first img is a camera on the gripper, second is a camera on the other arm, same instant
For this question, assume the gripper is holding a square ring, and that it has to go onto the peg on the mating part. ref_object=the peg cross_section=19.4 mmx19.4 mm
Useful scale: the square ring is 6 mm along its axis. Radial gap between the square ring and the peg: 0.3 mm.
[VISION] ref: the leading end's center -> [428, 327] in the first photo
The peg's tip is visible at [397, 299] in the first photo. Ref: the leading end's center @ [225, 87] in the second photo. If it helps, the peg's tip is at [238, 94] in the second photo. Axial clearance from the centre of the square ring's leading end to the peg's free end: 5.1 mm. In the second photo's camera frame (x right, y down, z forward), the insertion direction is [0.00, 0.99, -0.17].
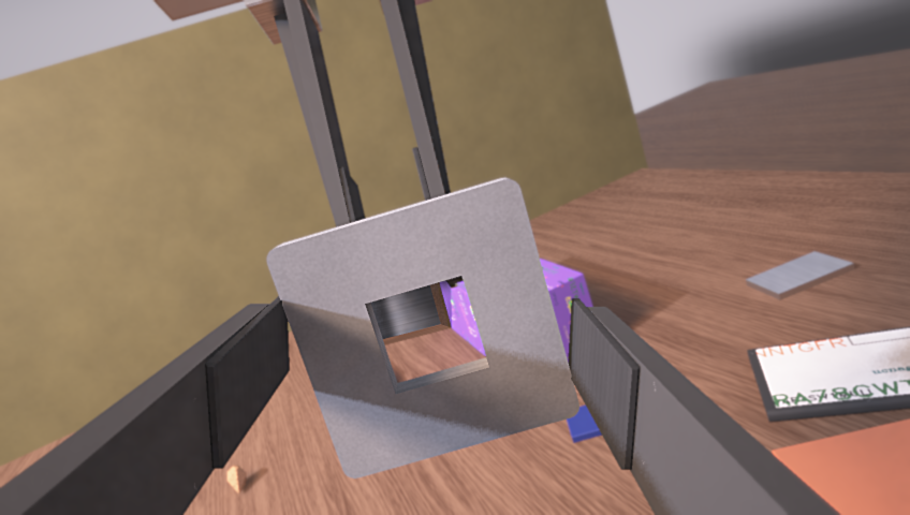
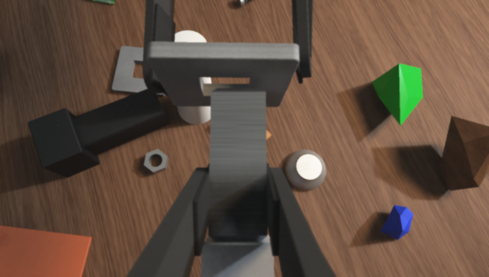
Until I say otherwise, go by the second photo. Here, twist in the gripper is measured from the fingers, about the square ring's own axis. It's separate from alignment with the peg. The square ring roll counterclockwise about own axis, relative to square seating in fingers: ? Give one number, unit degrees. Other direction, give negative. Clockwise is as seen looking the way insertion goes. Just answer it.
+17
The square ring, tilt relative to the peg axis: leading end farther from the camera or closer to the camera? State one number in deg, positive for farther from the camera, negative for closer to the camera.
-2
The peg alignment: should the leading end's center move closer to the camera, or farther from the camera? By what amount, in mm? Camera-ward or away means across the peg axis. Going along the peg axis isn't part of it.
6.6 mm closer
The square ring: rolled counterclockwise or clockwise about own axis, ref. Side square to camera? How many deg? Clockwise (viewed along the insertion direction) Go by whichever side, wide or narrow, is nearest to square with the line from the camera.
2 degrees clockwise
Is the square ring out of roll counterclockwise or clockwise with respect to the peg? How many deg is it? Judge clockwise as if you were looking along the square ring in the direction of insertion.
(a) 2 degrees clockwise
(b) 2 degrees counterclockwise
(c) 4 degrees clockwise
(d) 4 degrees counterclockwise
b
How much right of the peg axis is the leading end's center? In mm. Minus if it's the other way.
-5.2
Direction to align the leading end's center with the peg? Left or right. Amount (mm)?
5.2 mm right
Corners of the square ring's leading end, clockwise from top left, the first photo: [271, 246], [513, 174], [576, 402], [351, 466]
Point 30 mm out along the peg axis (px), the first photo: [381, 340]
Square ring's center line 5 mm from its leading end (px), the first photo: [428, 334]
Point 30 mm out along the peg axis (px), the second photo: [239, 22]
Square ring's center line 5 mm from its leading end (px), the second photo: [225, 76]
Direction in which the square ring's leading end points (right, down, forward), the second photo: [0.00, 0.98, -0.21]
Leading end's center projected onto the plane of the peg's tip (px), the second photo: [225, 99]
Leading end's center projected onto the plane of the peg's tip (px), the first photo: [429, 320]
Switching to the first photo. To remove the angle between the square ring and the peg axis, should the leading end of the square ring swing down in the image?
Yes
